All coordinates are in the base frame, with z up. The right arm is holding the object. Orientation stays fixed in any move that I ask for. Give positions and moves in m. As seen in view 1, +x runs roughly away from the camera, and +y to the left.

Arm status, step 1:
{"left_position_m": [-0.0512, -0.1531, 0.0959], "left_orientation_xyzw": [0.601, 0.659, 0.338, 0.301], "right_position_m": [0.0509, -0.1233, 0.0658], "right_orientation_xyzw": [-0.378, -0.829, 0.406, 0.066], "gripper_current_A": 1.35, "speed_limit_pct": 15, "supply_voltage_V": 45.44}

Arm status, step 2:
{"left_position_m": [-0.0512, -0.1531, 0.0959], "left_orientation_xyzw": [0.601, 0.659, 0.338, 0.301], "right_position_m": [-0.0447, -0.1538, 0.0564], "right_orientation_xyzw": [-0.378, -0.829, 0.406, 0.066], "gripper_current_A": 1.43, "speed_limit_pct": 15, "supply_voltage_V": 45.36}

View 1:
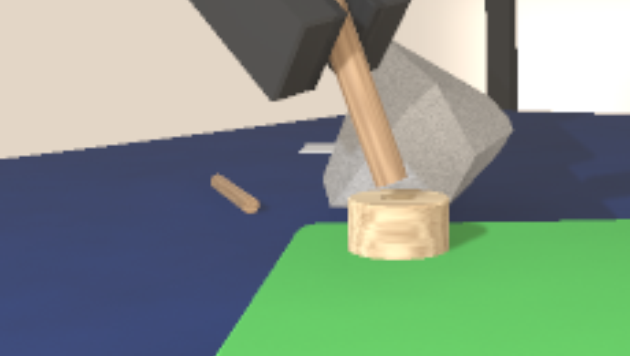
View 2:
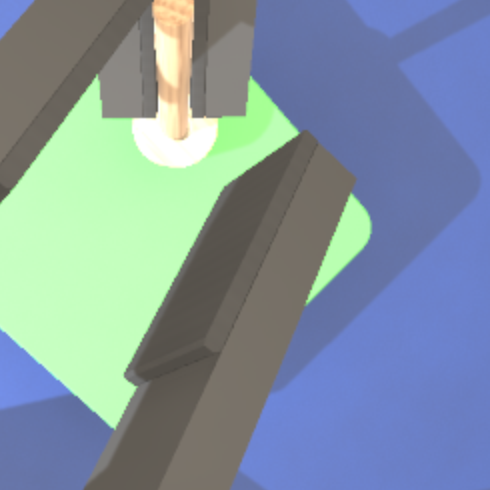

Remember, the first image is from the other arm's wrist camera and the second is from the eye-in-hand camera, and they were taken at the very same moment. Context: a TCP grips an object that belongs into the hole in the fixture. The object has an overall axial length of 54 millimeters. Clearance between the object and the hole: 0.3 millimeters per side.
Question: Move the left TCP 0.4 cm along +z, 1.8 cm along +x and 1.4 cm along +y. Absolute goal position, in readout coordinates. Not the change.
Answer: [-0.0332, -0.1391, 0.0999]
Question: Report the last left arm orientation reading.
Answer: [0.601, 0.659, 0.338, 0.301]
